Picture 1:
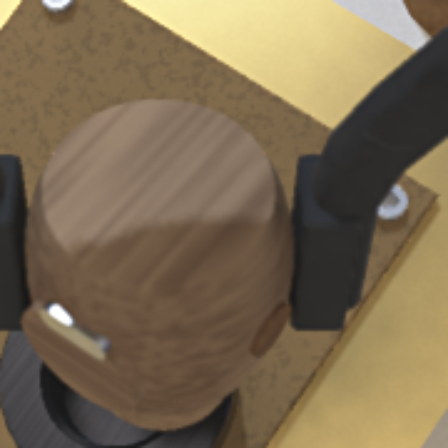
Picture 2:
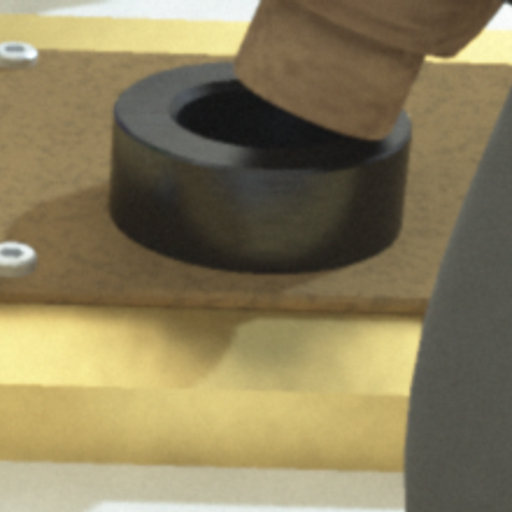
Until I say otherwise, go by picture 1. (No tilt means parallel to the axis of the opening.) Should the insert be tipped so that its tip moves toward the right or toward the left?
Its tip should move toward the right.
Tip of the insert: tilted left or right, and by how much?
Left by 6°
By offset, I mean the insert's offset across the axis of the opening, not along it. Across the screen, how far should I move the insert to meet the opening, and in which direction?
7.2 mm to the left
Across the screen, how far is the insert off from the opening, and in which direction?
7.2 mm to the right
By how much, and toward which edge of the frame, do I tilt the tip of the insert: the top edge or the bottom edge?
20° toward the top edge
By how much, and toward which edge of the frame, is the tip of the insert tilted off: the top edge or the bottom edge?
20° toward the bottom edge
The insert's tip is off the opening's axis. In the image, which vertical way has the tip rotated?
Down
